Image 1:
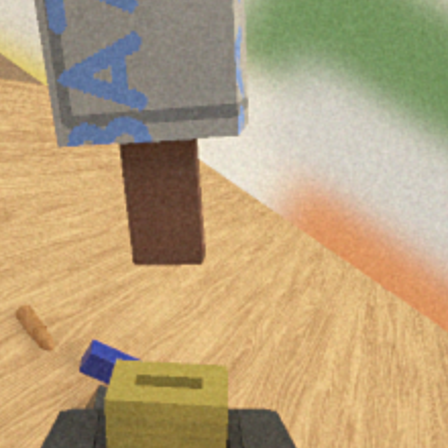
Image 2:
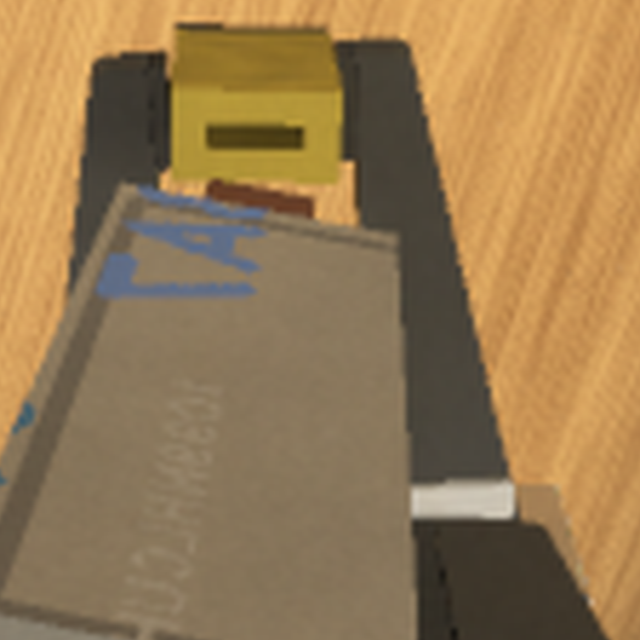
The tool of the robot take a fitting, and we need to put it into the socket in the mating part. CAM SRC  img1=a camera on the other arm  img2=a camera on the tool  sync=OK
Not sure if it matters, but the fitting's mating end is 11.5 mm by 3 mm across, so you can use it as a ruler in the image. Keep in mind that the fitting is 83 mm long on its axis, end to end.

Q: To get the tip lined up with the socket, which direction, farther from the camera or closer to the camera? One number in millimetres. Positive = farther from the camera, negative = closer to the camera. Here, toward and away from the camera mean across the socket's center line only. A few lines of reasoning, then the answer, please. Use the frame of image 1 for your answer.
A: Image 1: tip at (169,262), socket at (169,381)
Image 2: tip at (260,200), socket at (255,137)
Let g be the gap along the axis, d the offset away from image 1's camera, and s the offset to the right in image 1
s ≈ -0.1 mm
In image 1 it looks 18.7 mm out along the axis: 0.81 g + 0.58 d = 18.7
In image 2 it looks 6.6 mm out along the axis: 0.39 g - 0.92 d + 0.02 s = 6.6
Solving: g = 21.7 mm, d = 2.0 mm
Answer: -2.0
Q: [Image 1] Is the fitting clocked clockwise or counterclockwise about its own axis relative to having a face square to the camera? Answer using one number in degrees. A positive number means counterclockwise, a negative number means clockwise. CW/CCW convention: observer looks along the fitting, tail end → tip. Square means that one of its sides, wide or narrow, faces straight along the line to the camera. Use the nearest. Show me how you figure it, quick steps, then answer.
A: Across its tip, its midline runs from (137,262) to (203,261)
Square to the camera, that would run from (135,265) to (203,259)
So it's rolled about 15° clockwise
Answer: -15
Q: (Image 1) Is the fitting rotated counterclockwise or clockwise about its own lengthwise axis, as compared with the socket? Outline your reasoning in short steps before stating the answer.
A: Across its tip, its midline runs from (137,262) to (203,261)
Matched to the socket, that would run from (136,264) to (203,260)
So it's rolled about 8° clockwise
Answer: Clockwise
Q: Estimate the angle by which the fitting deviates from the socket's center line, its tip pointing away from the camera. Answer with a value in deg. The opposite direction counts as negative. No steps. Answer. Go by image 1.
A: -4
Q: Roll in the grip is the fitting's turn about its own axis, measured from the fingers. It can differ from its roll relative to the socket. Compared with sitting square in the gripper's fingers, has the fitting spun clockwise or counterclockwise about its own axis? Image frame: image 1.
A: Clockwise
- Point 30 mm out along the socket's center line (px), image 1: (170,216)
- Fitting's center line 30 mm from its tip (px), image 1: (150,65)
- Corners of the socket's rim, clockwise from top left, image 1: (136,374), (203,378), (202,389), (134,385)
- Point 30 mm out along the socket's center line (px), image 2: (264,255)
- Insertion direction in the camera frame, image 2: [0.00, -0.36, 0.93]
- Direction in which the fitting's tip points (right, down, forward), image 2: [0.11, -0.30, 0.95]
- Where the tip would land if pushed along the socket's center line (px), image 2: (254,121)
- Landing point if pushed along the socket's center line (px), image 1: (168,374)
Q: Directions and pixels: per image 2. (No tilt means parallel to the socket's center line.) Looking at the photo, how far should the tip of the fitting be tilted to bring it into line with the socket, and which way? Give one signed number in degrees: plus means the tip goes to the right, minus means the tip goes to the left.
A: -6°
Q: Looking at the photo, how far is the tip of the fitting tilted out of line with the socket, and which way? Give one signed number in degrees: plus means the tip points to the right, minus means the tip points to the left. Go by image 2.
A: 6°
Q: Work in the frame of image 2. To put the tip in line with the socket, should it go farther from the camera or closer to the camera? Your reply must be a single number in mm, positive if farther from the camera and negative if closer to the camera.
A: 2.1
